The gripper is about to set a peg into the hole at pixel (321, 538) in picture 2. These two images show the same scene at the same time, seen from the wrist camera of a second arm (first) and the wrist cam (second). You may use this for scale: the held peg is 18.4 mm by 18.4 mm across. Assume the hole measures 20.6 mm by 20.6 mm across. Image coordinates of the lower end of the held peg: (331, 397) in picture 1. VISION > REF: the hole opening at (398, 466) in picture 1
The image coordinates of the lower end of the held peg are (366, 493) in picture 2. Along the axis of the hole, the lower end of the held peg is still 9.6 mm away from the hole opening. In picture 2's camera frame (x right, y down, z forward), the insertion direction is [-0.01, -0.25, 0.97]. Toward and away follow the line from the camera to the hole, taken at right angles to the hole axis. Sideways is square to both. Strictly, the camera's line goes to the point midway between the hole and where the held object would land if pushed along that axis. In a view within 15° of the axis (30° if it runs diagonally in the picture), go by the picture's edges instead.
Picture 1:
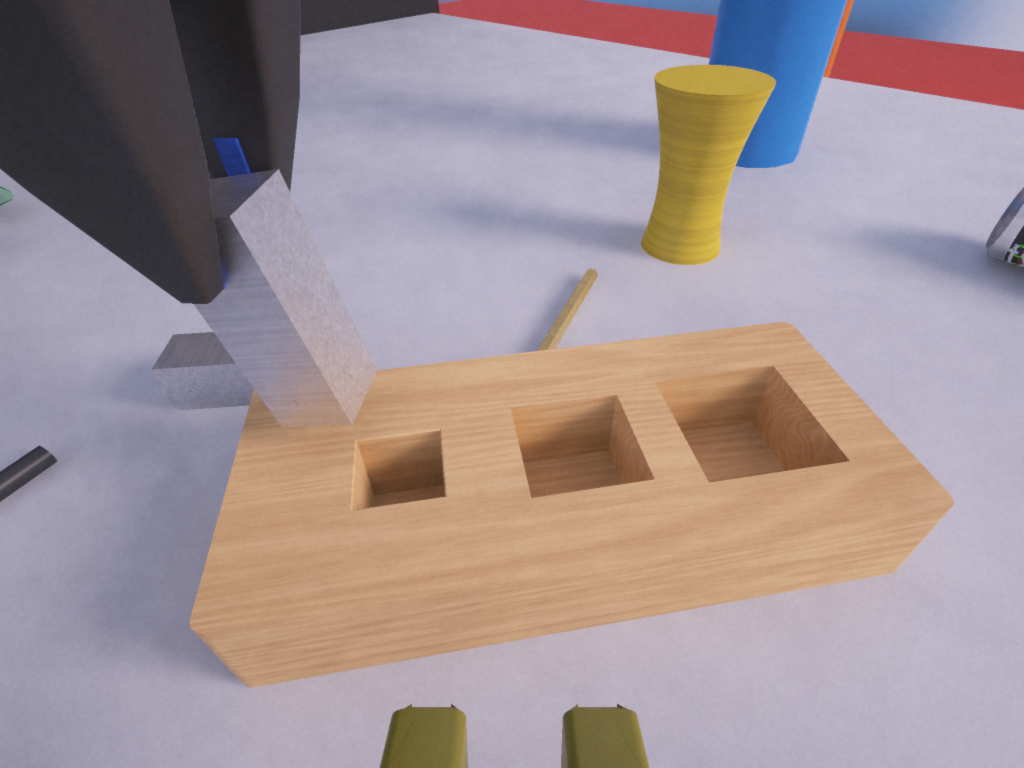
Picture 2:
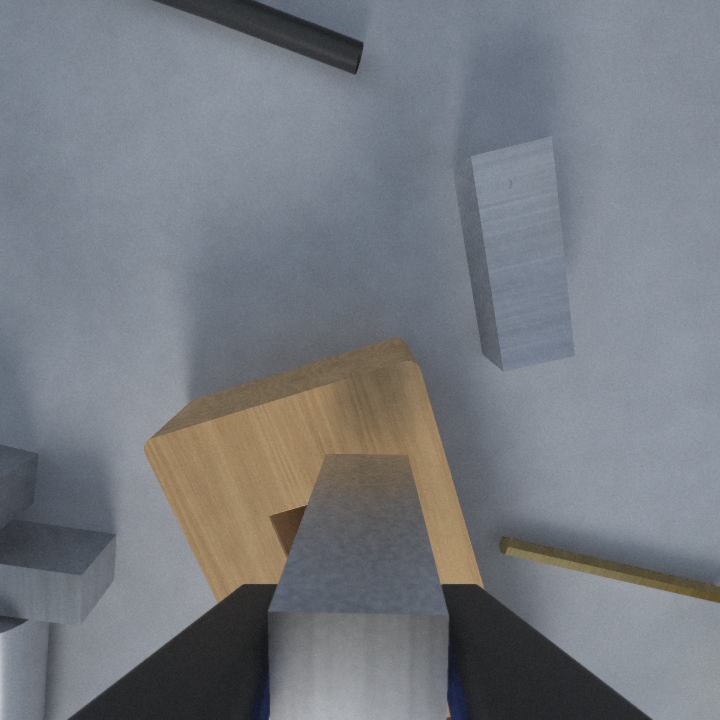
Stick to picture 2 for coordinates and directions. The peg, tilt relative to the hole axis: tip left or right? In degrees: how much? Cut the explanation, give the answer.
right, 3 deg
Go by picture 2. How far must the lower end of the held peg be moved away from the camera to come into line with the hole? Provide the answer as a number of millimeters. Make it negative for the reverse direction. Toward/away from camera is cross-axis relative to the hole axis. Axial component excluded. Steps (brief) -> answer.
Picture 2: tip at (366, 493), hole at (321, 538)
Picture 1: tip at (331, 397), hole at (398, 466)
Let g be the gap along the axis, d the offset away from picture 2's camera, and s the offset to the right in picture 2
s ≈ 10.4 mm
In picture 2 it looks -10.2 mm out along the axis: 0.61 g + 0.79 d - 0.06 s = -10.2
In picture 1 it looks 20.6 mm out along the axis: 0.66 g - 0.38 d + 0.65 s = 20.6
Solving: g = 9.7 mm, d = -19.6 mm
Final answer: 19.6
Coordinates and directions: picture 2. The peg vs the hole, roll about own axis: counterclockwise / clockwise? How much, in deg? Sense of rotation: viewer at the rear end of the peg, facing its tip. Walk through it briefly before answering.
Across its tip, its midline runs from (326, 493) to (407, 494)
Matched to the hole, that would run from (328, 505) to (405, 482)
So it's rolled about 18° clockwise
Final answer: clockwise, 18 deg
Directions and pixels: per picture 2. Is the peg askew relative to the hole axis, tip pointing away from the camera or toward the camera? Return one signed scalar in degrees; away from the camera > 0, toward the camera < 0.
9
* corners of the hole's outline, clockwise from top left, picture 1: (356, 440), (439, 429), (445, 495), (352, 509)
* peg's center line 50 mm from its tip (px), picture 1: (218, 208)
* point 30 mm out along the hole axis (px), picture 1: (374, 371)
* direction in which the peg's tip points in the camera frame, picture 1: [0.19, 0.71, 0.67]
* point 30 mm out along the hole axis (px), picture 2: (309, 642)
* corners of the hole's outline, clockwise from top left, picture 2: (270, 516), (347, 494), (371, 560), (297, 580)
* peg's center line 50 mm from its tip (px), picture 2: (358, 679)
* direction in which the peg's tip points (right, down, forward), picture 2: [0.03, -0.09, 1.00]
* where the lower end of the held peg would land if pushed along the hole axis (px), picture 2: (365, 472)
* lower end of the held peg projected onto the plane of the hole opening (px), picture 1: (340, 424)
